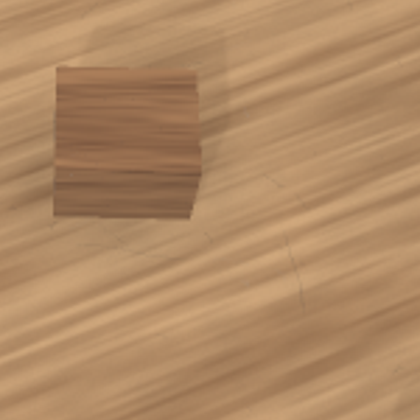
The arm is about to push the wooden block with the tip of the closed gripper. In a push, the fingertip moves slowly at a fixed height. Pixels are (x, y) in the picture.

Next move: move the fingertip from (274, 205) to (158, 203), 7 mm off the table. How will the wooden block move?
It slides, and turns clockwise by about 25° (seen from above).

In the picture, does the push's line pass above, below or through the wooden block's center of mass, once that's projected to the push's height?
Below it
